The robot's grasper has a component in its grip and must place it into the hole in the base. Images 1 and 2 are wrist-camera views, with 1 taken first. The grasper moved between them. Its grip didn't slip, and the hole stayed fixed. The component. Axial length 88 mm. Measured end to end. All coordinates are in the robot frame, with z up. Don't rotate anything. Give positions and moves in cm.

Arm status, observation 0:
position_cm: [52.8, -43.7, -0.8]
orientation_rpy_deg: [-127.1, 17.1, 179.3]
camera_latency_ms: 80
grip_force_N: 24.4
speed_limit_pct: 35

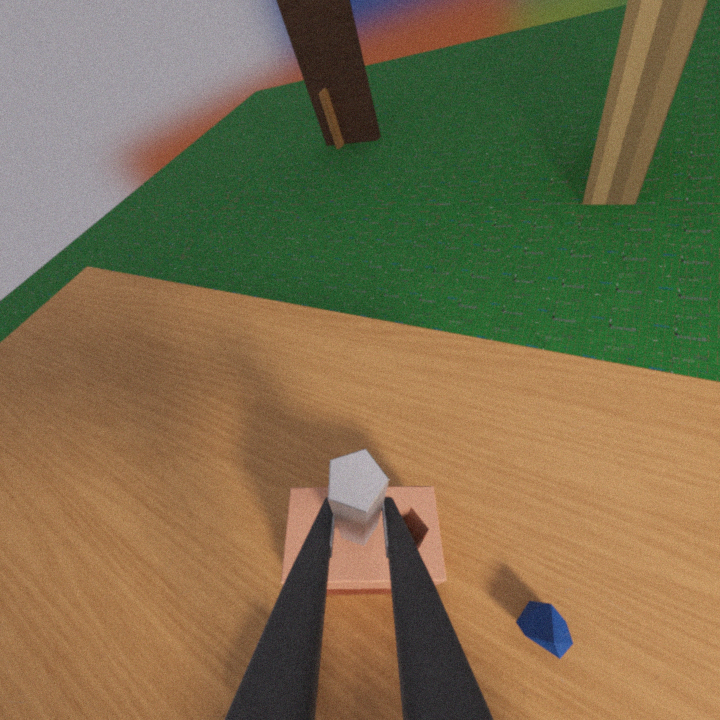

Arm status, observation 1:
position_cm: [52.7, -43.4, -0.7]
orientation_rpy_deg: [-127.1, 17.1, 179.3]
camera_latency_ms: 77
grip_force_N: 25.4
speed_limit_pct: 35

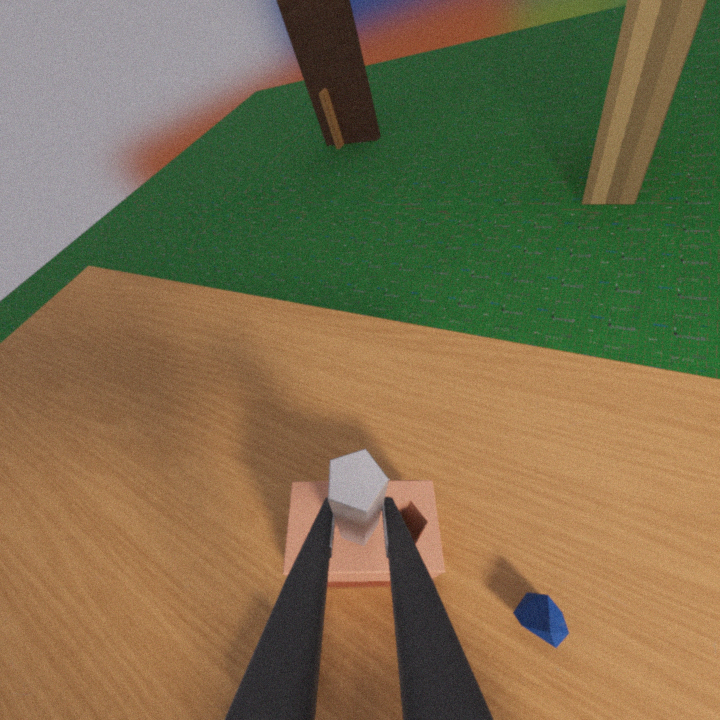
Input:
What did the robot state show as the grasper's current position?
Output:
[52.7, -43.4, -0.7]

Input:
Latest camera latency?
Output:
77 ms

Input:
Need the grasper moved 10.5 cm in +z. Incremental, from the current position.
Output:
[0.0, 0.0, 10.5]

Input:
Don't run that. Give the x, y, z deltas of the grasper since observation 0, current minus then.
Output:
[-0.1, 0.3, 0.1]
